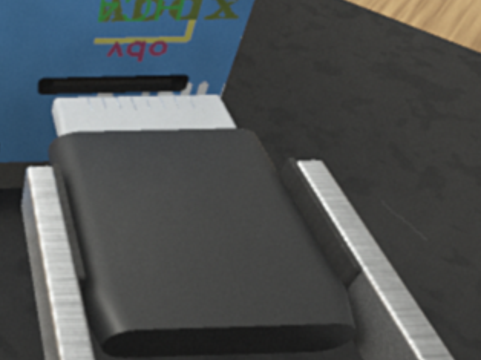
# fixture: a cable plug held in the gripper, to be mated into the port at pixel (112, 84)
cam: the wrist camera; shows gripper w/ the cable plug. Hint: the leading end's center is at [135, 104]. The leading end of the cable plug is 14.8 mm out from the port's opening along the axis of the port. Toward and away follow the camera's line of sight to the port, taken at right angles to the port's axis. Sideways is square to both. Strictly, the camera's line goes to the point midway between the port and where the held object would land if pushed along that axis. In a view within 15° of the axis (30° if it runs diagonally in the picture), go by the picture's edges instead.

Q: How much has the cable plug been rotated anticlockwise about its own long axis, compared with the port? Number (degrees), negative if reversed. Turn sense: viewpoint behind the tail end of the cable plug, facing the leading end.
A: -1
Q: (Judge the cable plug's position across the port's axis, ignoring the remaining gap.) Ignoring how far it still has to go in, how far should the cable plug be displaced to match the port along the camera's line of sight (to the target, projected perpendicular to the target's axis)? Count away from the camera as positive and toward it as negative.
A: +6.6 mm
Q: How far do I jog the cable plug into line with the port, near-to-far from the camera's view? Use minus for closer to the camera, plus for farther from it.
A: +6.6 mm
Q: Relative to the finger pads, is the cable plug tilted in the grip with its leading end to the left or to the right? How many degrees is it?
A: 0°
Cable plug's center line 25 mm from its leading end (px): [173, 200]
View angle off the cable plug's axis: 46°
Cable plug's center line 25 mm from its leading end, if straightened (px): [170, 200]
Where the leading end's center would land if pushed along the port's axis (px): [119, 59]
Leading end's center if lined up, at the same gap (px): [127, 129]
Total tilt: 1°
